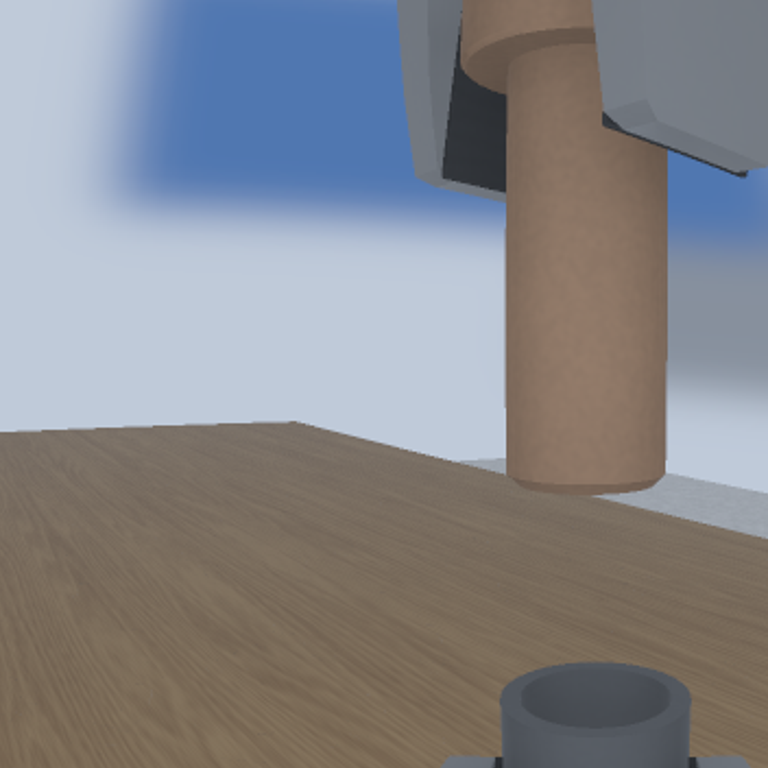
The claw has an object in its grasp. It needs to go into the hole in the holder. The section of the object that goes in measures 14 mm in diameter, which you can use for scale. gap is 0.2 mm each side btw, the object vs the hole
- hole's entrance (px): [595, 695]
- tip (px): [586, 483]
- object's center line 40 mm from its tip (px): [587, 37]
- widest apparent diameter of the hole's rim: 152 px
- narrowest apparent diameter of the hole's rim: 60 px
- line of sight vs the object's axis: 81°
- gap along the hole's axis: 20.4 mm
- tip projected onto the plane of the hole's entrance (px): [586, 698]
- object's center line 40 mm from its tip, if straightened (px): [586, 38]
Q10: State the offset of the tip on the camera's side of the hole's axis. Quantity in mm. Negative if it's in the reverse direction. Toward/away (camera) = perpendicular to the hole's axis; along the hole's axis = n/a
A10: +0.6
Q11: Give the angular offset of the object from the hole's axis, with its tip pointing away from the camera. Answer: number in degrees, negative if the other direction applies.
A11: 0
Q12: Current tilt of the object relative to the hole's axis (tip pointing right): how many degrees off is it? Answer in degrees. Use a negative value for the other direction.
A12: 0
